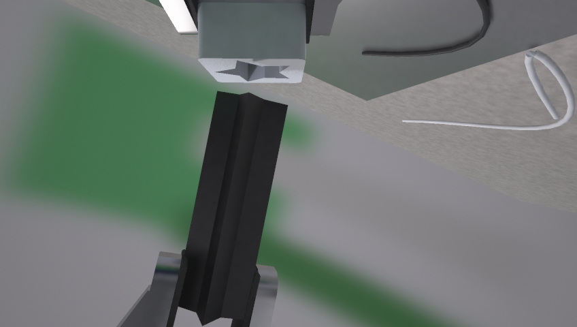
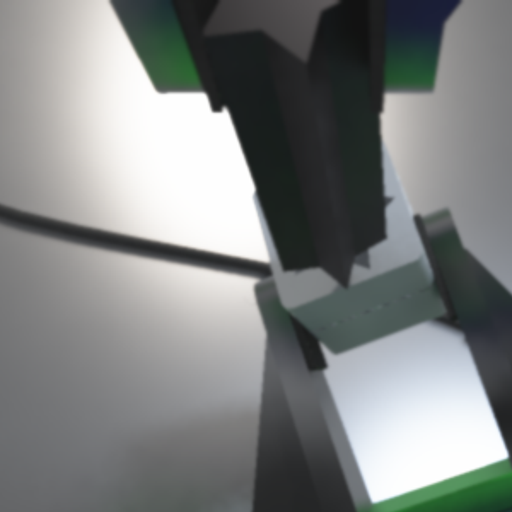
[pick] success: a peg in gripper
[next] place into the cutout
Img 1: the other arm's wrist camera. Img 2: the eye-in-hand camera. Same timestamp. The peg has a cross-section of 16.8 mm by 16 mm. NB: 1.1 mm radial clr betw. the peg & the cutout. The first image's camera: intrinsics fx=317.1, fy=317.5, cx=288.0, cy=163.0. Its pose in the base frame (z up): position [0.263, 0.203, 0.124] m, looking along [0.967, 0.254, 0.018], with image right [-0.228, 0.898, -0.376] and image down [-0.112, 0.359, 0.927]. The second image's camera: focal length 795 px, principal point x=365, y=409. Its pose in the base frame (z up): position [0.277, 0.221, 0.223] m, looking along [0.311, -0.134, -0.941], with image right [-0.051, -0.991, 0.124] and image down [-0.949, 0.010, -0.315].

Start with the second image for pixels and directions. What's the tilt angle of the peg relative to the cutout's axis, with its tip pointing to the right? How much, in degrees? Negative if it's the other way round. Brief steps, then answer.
Tip at x=330, y=240
30 mm back along its center line: x=306, y=123
If it were straight, that would be at x=259, y=136
The difference has a component of 45.6 px to the right
At about 8.07 px/mm, that's 45.6 / 8.07 = 5.7 mm
Its tail end leans asin(5.7 / 30) = 11° that way, so its tip points to the left
Answer: -11

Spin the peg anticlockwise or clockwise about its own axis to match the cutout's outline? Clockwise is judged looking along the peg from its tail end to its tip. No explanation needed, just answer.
anticlockwise

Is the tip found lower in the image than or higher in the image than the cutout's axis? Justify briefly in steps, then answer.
Tip at x=330, y=240, cutout at x=333, y=222
Gap along the axis ≈ 8.6 mm
Pushed straight in, it lands at x=344, y=261
Its miss has a component of 40.4 px toward the bottom of the picture
Scale that way ≈ 5.61 px/mm
Offset = 40.4 / 5.61 = 7.2 mm
Answer: lower

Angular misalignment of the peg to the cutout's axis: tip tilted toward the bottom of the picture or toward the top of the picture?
down

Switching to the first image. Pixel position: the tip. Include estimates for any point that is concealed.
x=254, y=100

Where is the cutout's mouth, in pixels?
x=256, y=72

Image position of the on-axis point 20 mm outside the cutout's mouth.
x=255, y=148

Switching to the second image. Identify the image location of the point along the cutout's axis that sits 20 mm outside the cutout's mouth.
x=295, y=162

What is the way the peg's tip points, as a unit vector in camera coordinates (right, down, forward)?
[0.05, 0.26, 0.97]

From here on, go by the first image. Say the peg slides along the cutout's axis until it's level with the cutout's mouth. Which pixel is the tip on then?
x=254, y=64
